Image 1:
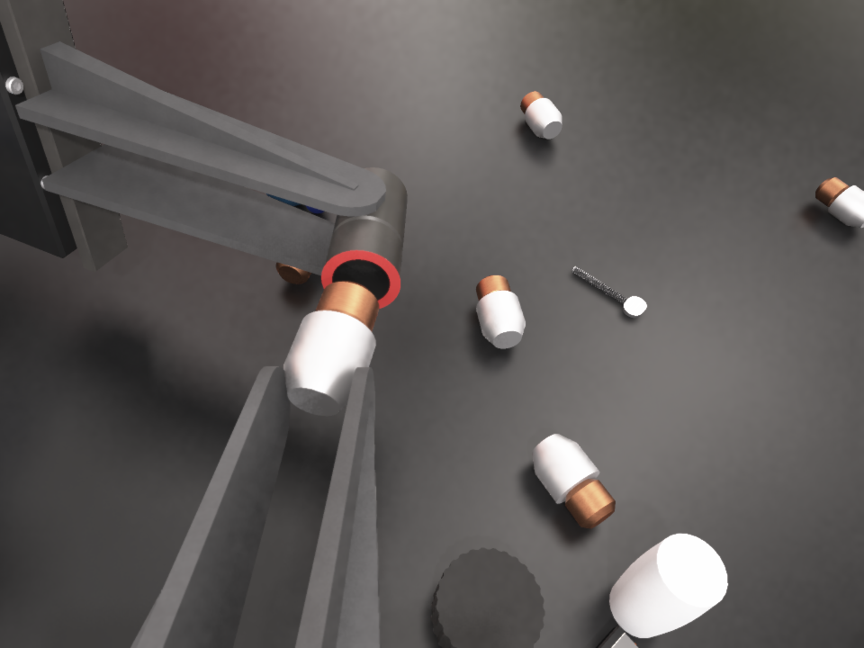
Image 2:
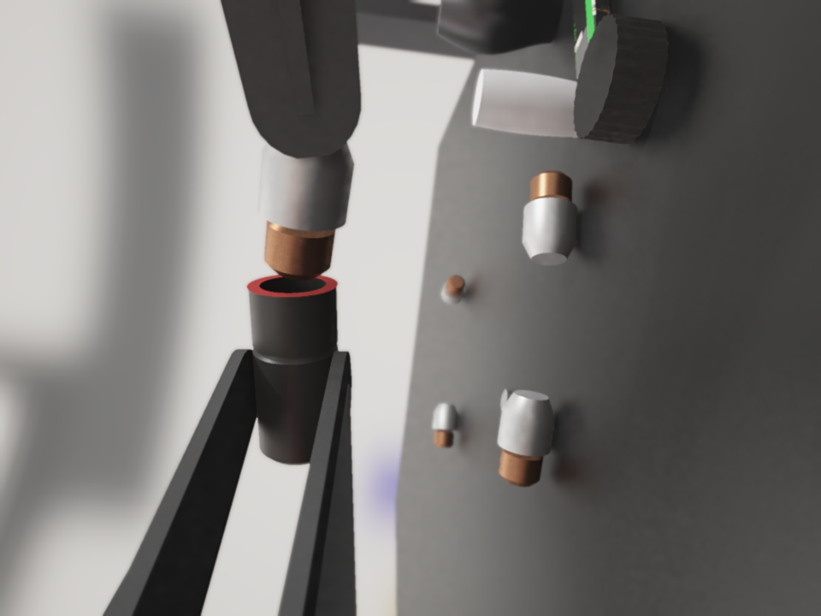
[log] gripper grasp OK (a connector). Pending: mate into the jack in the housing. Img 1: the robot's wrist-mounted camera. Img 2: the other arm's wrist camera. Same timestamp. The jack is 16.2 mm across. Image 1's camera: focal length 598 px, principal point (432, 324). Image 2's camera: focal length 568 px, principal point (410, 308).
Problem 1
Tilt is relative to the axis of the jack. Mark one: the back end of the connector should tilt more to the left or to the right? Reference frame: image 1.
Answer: right

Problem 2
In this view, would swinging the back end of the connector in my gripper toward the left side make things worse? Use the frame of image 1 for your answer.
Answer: Yes

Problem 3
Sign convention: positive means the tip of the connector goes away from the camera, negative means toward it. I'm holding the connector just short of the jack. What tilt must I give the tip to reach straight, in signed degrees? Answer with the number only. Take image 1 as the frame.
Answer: 10.7

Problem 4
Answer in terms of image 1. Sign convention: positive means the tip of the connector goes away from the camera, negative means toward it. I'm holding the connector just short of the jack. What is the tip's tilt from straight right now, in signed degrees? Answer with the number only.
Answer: -10.7

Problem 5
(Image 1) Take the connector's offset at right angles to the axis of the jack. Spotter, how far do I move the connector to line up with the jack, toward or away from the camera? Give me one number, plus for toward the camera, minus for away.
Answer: +2 mm

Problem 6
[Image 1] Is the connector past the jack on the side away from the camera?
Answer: Yes

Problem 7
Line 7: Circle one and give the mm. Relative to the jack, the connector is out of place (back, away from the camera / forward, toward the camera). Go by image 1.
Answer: Back, away from the camera, 2 mm

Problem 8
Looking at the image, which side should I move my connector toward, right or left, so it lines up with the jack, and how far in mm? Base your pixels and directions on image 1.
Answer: Right, 1 mm

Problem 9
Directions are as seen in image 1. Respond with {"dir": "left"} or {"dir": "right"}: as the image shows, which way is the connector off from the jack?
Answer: {"dir": "left"}
